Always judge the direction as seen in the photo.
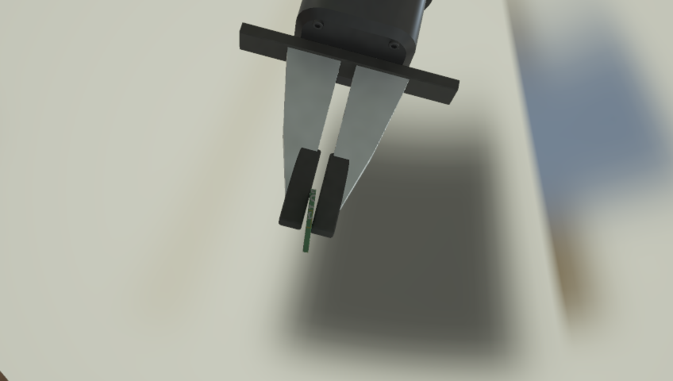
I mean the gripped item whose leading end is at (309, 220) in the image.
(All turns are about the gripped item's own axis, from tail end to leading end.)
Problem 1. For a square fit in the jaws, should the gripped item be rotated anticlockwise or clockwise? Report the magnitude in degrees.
Clockwise, 7°
